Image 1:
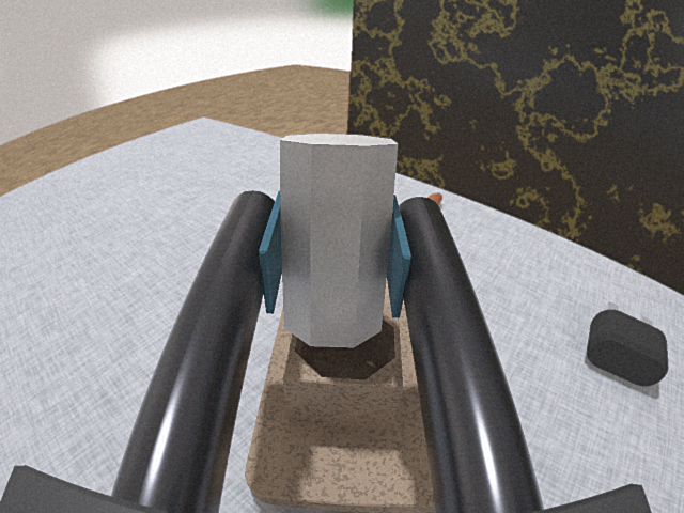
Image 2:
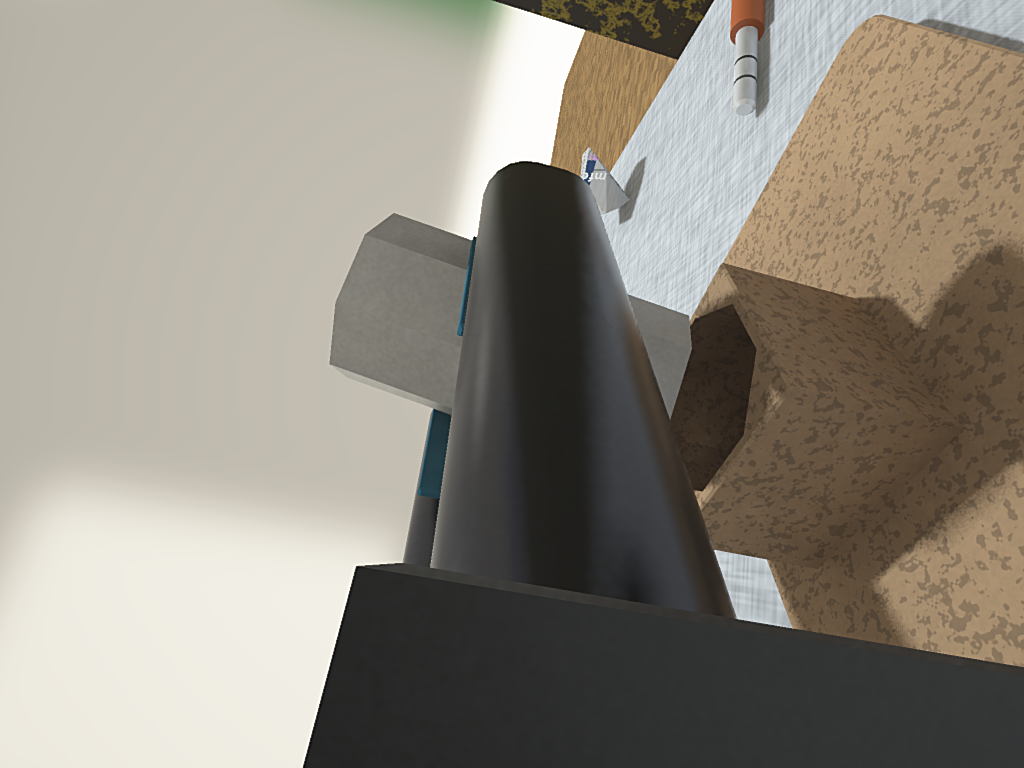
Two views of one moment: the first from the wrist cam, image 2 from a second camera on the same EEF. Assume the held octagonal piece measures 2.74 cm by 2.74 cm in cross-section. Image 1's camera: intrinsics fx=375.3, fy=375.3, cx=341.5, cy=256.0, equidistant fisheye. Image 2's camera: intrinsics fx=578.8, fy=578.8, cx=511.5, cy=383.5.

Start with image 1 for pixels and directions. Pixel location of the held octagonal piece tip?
[333, 319]
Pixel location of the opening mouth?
[346, 339]
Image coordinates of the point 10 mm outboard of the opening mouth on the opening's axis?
[347, 315]
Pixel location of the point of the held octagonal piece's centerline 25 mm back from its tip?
[335, 239]
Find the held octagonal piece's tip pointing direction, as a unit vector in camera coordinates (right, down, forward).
[-0.04, 0.92, 0.40]
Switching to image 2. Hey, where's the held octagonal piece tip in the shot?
[655, 398]
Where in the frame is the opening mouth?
[698, 398]
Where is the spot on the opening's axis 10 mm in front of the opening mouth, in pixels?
[640, 385]
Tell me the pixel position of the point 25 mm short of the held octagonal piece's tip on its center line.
[515, 349]
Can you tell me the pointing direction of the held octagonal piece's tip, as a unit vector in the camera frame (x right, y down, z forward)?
[0.94, 0.33, -0.03]
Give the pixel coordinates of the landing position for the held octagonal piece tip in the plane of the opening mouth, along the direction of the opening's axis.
[683, 404]
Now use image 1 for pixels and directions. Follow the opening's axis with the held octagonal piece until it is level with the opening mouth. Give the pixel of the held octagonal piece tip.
[332, 330]
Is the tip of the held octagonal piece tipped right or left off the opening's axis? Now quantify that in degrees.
0°
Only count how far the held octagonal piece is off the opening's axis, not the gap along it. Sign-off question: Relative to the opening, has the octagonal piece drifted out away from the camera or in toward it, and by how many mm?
Out away from the camera, 3 mm
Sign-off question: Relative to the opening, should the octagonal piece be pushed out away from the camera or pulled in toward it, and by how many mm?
In toward the camera, 3 mm
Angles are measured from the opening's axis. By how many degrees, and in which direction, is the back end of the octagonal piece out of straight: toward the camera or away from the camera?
13°, away from the camera
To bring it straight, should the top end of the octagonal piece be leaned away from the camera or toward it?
Lean it 13 degrees toward the camera.
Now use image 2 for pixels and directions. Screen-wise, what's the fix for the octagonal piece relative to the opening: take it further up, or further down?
Take it further up on the screen.
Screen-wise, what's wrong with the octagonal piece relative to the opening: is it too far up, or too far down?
It's too far down on the screen.
